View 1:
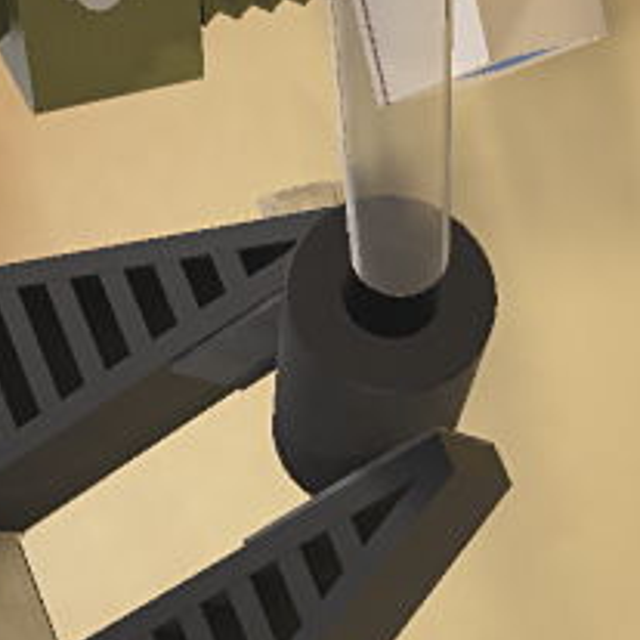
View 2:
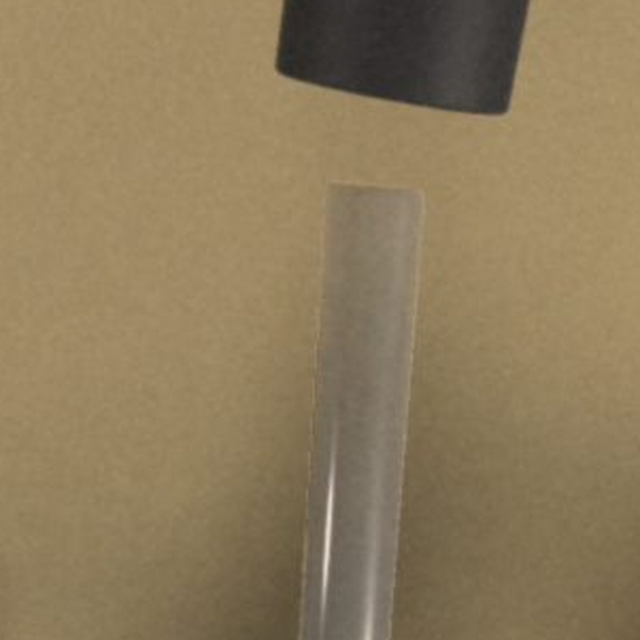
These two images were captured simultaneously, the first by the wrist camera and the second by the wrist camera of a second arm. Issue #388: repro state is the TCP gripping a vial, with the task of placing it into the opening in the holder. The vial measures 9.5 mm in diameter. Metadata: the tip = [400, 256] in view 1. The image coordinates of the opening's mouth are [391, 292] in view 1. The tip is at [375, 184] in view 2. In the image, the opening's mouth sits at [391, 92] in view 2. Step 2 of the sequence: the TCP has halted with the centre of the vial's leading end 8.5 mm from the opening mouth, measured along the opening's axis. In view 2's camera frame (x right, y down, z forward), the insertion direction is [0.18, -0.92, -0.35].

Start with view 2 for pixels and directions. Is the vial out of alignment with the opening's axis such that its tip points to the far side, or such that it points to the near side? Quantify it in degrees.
Far side, 5°
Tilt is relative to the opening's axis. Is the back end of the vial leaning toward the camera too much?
Yes
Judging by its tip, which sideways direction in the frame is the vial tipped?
Left
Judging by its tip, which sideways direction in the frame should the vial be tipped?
Right
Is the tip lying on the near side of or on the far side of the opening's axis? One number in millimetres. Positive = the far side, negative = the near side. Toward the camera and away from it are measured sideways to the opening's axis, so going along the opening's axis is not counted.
0
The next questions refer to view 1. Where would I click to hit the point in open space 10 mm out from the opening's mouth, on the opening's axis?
[400, 249]
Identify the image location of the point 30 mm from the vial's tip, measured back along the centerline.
[392, 76]
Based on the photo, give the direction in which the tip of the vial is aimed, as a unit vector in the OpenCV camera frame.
[0.01, 0.28, 0.96]
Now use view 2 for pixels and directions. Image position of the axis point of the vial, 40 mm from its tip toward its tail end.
[348, 577]
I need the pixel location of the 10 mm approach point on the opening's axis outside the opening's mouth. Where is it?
[374, 200]
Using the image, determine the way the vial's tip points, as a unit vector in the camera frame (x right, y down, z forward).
[0.08, -0.96, -0.27]
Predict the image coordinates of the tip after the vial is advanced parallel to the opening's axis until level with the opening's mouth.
[390, 92]
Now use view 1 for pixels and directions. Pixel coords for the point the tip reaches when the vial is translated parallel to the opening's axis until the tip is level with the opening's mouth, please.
[392, 292]
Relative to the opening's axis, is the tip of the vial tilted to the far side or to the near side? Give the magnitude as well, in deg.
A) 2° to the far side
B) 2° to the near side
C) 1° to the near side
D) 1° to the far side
B
